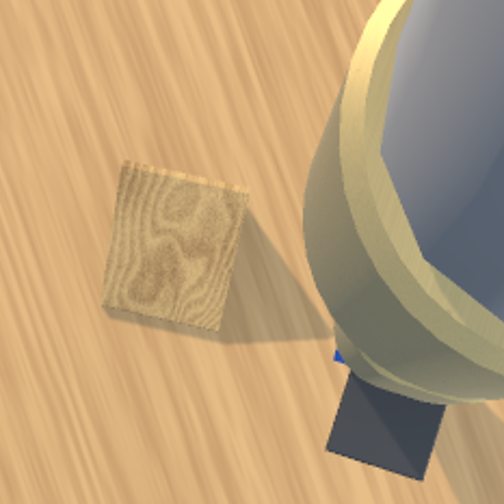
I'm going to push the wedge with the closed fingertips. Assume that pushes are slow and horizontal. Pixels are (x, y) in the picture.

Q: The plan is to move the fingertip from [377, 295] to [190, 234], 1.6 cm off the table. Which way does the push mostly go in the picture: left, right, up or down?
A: left

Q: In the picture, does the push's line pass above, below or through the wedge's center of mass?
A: Through it

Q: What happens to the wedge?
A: It slides along with almost no turn.
